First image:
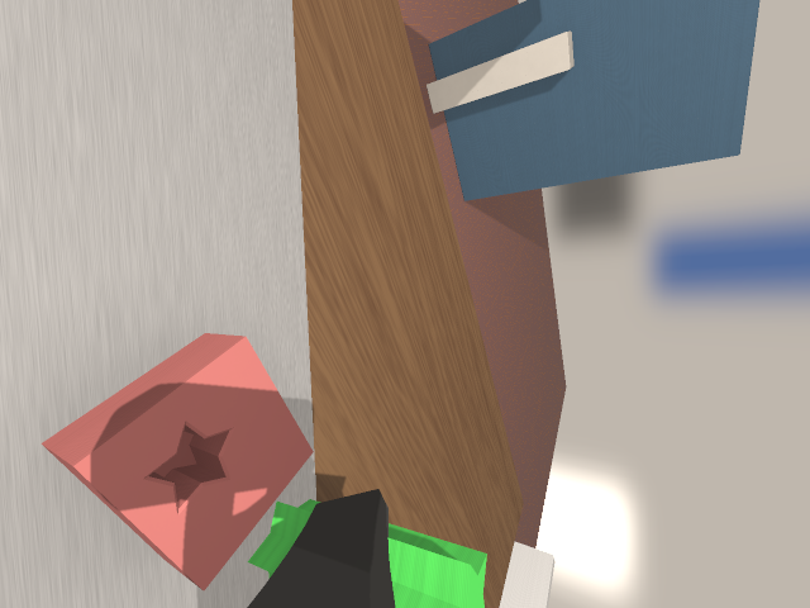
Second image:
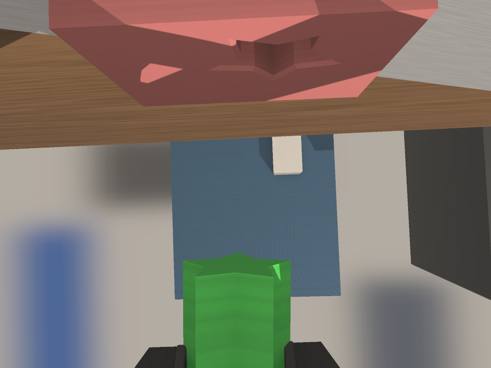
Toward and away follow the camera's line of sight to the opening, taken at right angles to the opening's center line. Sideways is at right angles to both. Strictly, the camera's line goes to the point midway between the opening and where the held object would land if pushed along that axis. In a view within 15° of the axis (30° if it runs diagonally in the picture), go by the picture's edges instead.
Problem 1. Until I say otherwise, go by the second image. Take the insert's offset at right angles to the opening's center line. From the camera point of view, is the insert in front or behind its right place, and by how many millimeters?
In front, 5 mm
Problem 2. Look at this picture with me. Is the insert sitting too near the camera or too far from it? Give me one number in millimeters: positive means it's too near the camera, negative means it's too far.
+5 mm
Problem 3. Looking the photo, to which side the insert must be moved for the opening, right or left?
Right
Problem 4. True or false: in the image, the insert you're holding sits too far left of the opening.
True
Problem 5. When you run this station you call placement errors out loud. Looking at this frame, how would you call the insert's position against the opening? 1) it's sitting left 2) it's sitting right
1
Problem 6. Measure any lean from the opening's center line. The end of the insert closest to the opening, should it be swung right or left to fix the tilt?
It should be swung left.
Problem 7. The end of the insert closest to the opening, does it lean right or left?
It leans right.
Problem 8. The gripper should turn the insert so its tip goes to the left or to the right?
So the tip goes to the left.
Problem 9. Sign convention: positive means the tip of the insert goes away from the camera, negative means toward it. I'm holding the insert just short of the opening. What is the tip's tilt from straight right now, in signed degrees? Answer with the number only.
-5
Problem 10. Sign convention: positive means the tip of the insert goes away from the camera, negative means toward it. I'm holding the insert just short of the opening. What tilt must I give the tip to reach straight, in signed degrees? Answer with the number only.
5
